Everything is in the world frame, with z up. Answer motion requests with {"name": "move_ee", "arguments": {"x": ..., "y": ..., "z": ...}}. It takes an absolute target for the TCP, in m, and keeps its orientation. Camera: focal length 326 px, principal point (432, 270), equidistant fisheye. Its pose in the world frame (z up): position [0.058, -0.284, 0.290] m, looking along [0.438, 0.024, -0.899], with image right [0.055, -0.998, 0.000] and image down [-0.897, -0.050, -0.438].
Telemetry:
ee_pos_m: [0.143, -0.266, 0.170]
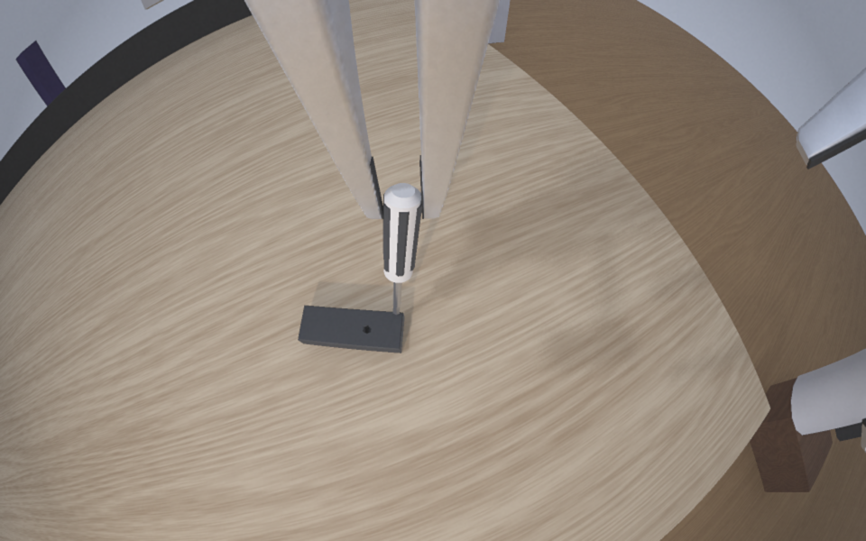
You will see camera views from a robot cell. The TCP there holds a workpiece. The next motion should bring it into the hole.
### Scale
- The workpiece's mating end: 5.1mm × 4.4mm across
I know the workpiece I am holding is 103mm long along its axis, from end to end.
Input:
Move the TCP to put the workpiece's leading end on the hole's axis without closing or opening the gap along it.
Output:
{"name": "move_ee", "arguments": {"x": 0.130, "y": -0.247, "z": 0.170}}
